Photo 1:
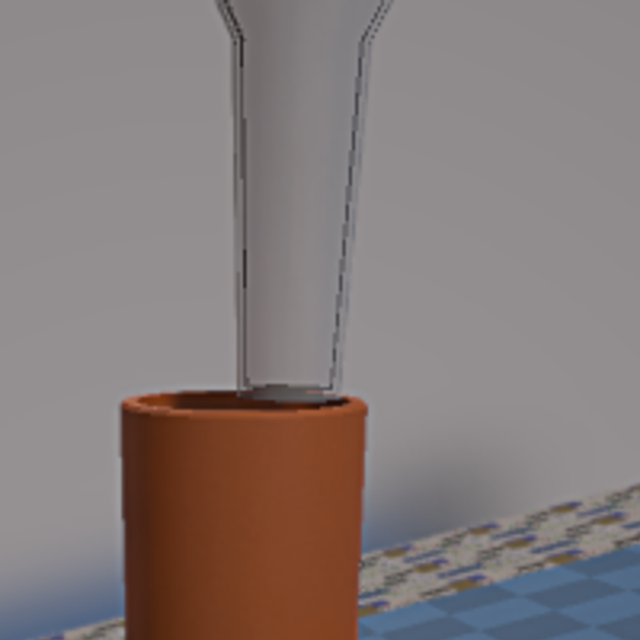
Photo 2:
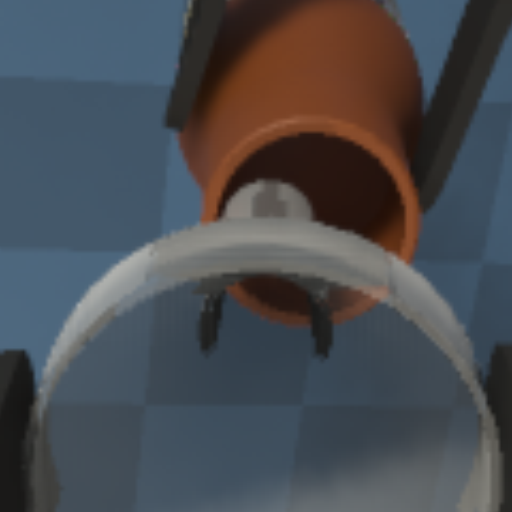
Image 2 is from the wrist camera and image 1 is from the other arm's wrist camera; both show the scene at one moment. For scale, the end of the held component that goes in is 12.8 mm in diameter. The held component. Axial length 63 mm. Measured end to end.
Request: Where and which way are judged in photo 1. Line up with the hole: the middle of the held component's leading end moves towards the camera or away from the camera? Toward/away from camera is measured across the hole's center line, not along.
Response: Towards
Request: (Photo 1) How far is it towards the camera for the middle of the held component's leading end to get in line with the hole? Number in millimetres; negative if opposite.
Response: 1.5
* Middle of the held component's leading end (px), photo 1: (288, 396)
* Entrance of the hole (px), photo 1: (243, 400)
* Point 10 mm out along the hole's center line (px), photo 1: (244, 291)
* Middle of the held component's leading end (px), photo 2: (268, 225)
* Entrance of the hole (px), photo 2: (310, 226)
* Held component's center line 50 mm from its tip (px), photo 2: (263, 415)
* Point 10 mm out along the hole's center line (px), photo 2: (313, 256)
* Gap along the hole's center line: 0.2 mm
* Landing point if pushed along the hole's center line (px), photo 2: (268, 224)
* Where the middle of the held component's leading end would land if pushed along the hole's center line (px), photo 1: (288, 399)
